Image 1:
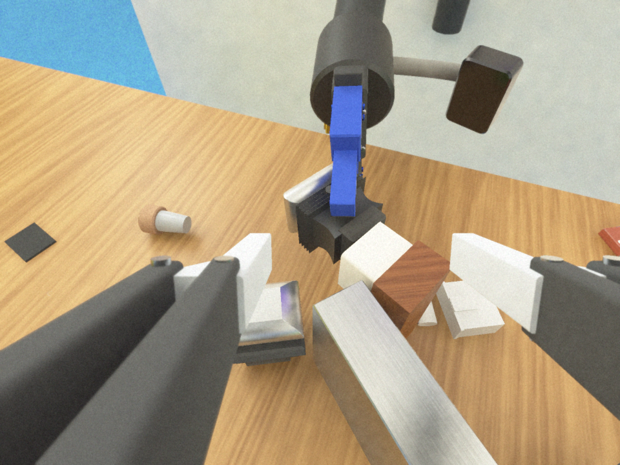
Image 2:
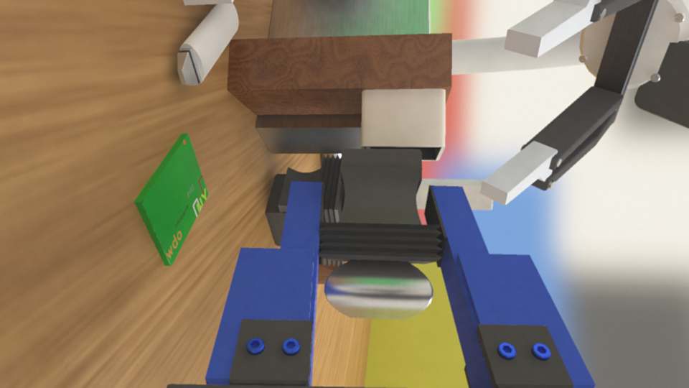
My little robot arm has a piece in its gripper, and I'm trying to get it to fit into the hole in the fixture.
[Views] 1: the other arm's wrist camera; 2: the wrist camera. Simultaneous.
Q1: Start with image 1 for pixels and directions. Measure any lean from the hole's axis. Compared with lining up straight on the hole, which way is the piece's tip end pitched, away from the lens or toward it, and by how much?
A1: Toward the lens, 2.0°

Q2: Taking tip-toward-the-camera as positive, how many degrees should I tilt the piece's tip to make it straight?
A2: -2.0 degrees

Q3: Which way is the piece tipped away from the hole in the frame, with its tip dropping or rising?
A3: dropping

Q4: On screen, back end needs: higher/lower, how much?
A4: Lower, 3.3°

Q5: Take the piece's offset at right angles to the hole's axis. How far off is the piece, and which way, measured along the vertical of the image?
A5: 8 mm toward the top

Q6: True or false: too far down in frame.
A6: False

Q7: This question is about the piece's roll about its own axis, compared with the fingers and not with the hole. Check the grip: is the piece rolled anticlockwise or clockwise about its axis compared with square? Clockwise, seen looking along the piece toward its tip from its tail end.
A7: anticlockwise

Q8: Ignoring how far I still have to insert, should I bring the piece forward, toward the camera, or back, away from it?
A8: I should bring it forward.

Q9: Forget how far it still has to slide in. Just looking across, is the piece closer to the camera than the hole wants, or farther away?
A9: farther away
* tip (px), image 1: (367, 243)
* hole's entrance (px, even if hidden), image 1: (358, 253)
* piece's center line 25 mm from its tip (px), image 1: (338, 217)
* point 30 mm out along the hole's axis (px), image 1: (319, 222)
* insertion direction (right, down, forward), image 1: [0.70, 0.57, -0.43]
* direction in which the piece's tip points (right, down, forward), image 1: [0.65, 0.61, -0.46]
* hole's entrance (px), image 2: (402, 154)
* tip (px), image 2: (381, 158)
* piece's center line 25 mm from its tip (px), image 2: (380, 226)
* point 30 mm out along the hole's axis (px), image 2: (401, 230)
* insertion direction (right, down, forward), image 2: [0.03, -0.99, 0.10]
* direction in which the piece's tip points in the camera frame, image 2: [0.03, -0.99, 0.16]
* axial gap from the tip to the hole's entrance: 4 mm
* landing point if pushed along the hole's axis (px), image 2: (382, 147)
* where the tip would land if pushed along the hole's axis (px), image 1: (373, 247)

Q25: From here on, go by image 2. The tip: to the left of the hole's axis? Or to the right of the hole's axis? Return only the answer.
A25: left

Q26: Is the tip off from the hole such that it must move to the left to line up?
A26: no
